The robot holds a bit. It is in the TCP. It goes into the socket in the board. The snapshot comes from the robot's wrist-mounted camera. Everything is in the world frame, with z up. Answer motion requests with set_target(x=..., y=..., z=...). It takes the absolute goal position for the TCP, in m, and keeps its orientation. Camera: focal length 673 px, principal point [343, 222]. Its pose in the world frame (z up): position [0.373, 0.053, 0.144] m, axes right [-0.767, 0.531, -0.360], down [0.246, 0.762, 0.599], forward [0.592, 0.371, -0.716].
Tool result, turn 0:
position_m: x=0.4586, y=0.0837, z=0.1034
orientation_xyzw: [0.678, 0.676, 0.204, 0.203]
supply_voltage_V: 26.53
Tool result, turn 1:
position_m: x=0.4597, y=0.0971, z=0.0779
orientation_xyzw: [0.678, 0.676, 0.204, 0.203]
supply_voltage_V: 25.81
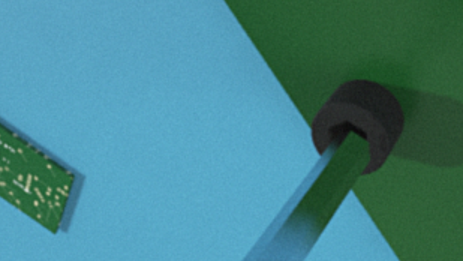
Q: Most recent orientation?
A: [0.678, 0.676, 0.204, 0.203]

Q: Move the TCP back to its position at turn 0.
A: set_target(x=0.4586, y=0.0837, z=0.1034)

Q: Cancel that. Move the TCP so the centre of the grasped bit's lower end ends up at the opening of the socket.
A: set_target(x=0.4635, y=0.0971, z=0.0728)
